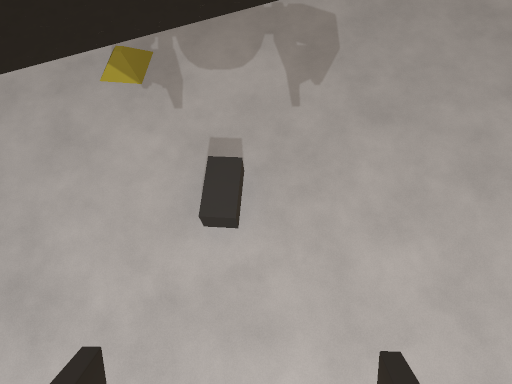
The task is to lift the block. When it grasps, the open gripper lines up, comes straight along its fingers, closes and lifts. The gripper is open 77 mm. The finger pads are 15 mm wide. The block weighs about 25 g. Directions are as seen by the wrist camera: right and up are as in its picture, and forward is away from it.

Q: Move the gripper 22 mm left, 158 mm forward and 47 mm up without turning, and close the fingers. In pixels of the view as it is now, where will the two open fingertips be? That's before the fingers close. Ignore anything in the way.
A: (168, 197) and (272, 196)

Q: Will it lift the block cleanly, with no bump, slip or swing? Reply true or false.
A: true
